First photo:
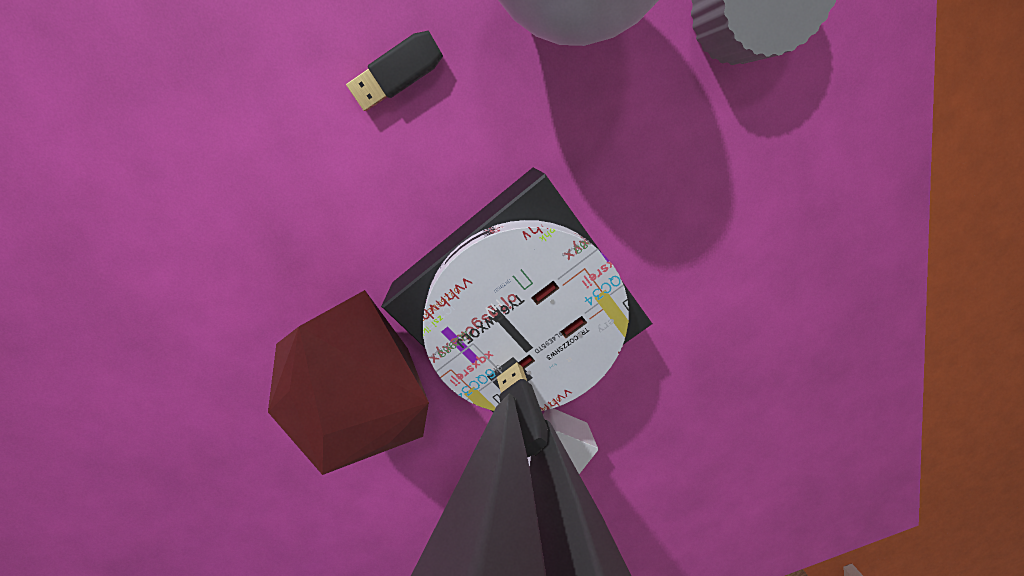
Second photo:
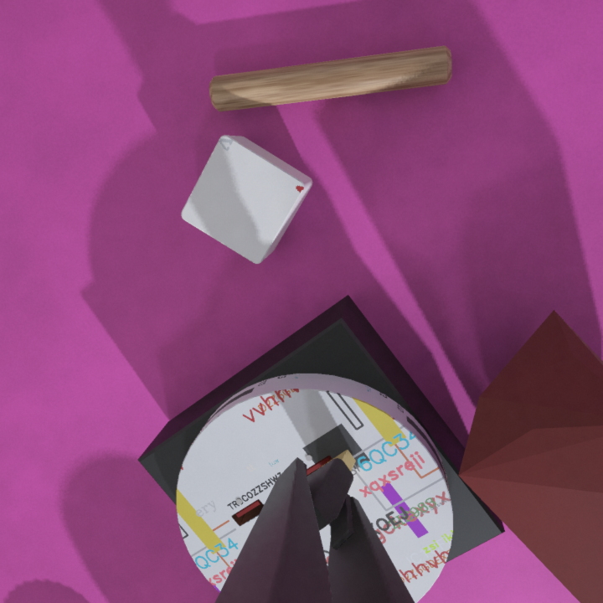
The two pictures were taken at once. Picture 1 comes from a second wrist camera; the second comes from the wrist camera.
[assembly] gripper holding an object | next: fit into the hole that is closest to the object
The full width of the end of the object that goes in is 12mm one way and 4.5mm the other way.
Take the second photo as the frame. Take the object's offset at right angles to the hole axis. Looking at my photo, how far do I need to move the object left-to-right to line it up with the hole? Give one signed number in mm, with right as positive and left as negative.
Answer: -5.3 mm
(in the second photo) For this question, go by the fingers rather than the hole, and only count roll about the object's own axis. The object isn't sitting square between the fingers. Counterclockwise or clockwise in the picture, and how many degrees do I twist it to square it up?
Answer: Counterclockwise, 12°
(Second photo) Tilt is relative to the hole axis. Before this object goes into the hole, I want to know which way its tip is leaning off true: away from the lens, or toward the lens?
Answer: Away from the lens
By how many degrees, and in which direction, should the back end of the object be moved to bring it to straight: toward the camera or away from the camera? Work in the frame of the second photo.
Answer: 8°, away from the camera
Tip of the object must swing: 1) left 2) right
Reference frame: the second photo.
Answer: 1
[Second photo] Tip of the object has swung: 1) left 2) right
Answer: 2
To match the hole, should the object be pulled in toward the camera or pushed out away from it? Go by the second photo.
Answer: Pushed out
